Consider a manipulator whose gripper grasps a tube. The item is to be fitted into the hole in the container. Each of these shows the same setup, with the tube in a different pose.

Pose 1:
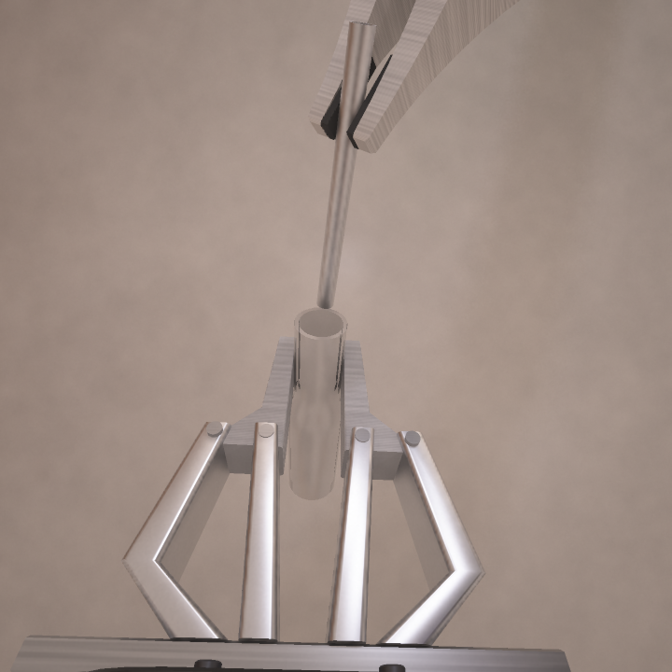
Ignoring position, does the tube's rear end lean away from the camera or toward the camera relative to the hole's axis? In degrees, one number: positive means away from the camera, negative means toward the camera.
-3

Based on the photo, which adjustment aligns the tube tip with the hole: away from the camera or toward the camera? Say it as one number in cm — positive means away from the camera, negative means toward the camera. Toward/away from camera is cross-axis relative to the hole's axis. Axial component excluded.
-0.93
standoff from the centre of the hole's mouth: 0.18 cm

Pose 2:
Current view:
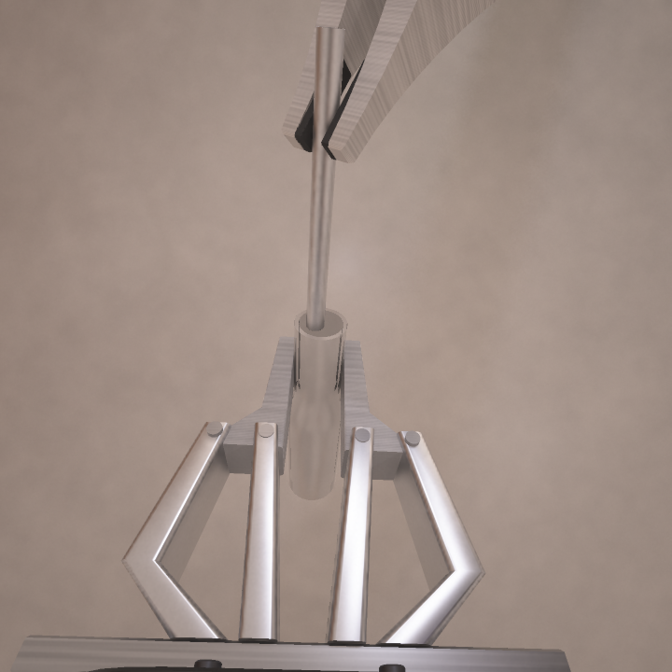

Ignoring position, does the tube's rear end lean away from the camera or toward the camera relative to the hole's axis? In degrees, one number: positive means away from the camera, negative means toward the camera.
0

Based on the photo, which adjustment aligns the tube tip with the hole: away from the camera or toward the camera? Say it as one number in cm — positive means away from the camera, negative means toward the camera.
0.22
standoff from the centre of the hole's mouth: 0.05 cm

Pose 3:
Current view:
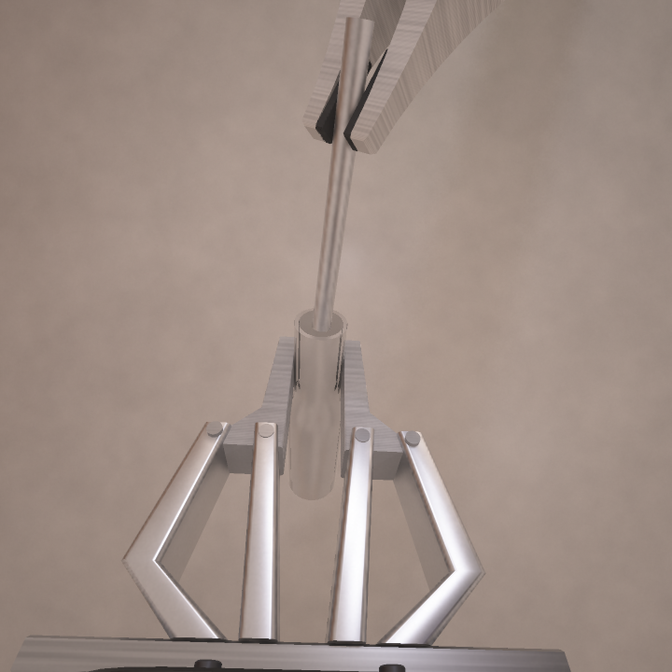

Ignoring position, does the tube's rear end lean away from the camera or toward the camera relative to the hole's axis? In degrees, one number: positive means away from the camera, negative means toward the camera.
4

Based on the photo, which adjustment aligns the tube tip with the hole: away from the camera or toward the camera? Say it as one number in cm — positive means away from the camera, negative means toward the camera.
0.53
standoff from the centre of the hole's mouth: 0.26 cm

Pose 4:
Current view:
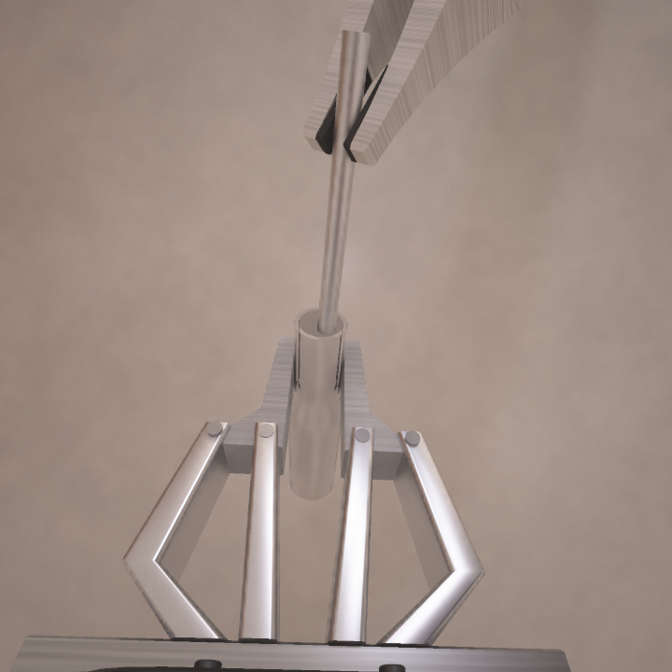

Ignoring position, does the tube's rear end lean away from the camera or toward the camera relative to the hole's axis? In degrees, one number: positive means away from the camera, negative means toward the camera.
2

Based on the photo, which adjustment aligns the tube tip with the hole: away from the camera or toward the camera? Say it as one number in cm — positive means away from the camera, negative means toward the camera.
0.39
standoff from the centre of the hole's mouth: 0.03 cm

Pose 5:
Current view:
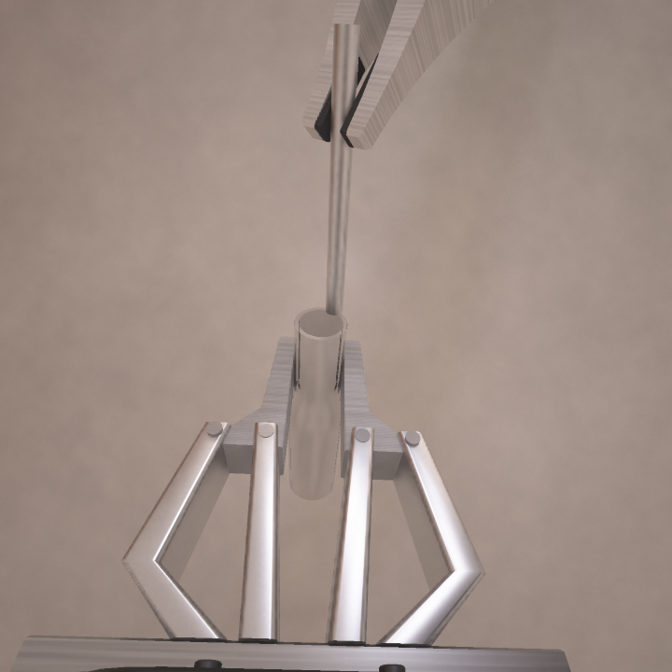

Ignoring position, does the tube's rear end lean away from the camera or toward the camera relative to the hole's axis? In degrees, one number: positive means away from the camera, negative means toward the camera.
1

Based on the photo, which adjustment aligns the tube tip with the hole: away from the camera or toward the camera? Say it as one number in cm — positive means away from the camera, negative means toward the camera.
-0.63
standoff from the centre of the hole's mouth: 0.12 cm

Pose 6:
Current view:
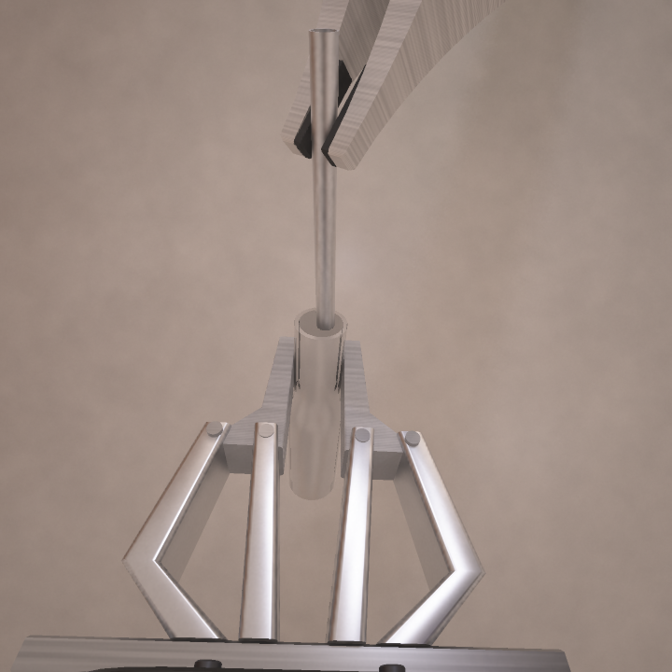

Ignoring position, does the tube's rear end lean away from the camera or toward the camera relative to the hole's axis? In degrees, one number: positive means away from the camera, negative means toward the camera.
-4

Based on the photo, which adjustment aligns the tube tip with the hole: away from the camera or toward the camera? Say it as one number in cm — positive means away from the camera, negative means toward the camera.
0.12
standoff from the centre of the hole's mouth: 0.04 cm

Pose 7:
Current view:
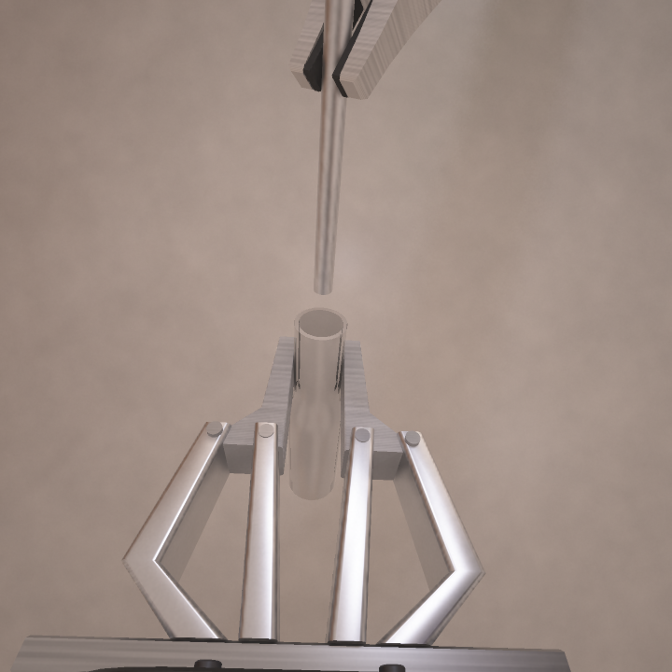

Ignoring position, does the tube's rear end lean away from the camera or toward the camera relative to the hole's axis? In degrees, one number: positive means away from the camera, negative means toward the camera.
0

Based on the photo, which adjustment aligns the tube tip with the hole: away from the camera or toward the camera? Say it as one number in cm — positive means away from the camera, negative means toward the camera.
0.00
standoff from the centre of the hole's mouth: 1.36 cm
